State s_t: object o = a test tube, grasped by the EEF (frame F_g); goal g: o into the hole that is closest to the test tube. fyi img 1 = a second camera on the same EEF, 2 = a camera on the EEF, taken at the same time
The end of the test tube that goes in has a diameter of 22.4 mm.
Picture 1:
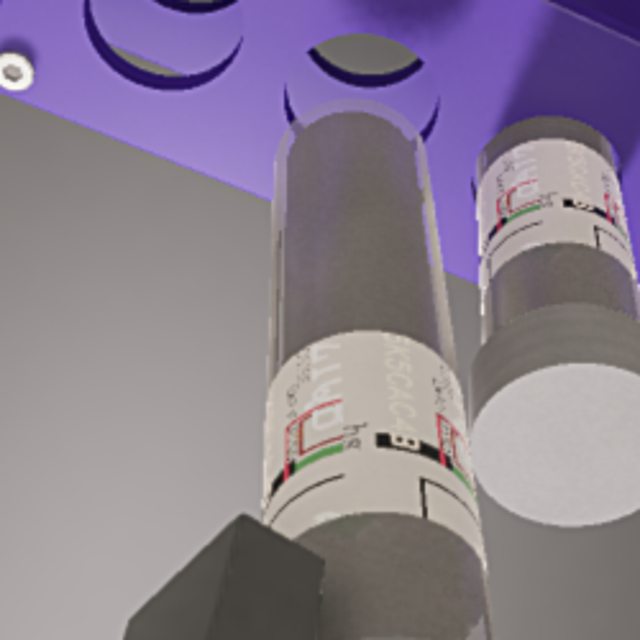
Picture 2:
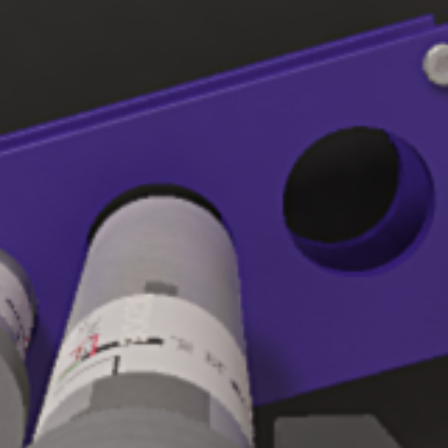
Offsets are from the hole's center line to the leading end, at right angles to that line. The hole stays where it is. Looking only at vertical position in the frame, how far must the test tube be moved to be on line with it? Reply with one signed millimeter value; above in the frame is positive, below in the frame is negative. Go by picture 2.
-1.3 mm
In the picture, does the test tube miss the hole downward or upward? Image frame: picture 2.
It misses upward in the picture.
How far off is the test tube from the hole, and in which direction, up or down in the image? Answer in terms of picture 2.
1.3 mm up
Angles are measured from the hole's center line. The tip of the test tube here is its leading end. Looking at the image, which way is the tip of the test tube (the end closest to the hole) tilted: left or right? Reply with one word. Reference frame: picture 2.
right
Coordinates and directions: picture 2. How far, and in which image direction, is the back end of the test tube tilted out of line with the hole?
3° to the left
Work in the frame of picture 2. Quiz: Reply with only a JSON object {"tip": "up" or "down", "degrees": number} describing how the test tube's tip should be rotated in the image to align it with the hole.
{"tip": "down", "degrees": 4}
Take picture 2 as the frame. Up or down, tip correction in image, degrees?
Down 4°
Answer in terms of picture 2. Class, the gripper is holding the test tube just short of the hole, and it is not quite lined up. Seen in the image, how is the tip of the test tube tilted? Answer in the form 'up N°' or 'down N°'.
up 4°
